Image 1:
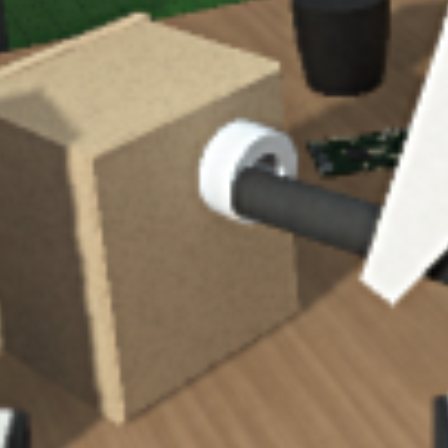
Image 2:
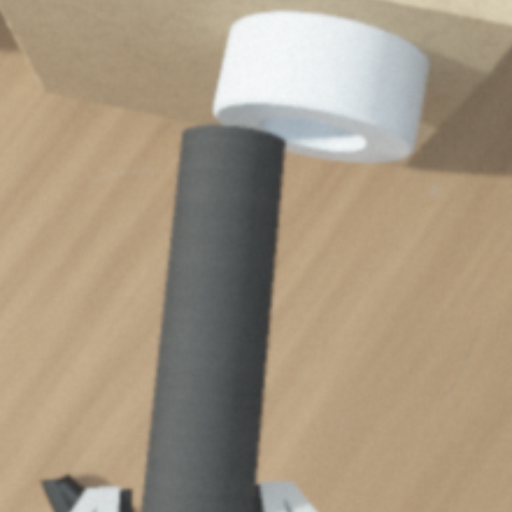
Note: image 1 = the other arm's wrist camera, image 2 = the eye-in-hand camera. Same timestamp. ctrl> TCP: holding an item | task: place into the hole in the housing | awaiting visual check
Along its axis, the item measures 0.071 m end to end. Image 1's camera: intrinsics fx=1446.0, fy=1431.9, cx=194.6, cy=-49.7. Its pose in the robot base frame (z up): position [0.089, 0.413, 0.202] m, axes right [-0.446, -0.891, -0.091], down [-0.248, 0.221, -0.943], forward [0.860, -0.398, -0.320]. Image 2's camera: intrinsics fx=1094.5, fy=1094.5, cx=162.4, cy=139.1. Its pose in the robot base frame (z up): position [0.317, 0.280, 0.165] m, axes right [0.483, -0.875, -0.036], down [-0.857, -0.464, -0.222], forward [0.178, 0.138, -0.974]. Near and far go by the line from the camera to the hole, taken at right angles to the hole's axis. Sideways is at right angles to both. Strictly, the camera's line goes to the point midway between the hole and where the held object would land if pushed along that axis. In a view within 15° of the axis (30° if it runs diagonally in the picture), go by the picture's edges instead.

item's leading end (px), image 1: [246, 191]
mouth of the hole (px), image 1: [264, 178]
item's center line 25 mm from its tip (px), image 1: [340, 221]
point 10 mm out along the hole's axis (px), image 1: [297, 192]
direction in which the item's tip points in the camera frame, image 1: [-0.75, -0.14, 0.64]
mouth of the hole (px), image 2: [311, 134]
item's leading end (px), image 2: [233, 138]
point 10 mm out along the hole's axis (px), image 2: [293, 223]
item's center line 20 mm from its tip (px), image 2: [215, 325]
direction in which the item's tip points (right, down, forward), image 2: [0.11, -0.97, 0.22]
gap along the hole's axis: 2.5 mm
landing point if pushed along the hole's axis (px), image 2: [238, 116]
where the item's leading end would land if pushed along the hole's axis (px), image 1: [238, 187]
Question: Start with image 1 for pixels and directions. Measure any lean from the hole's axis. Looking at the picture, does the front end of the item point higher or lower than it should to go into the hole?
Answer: lower
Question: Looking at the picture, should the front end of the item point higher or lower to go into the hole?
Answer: higher
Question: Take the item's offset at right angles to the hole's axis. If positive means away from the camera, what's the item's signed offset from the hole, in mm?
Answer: -7.2 mm
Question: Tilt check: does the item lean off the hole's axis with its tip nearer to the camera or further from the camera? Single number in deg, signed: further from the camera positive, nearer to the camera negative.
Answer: -5
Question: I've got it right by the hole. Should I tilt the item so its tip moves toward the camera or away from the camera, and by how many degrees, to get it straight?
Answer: Tip away from the camera, 5°
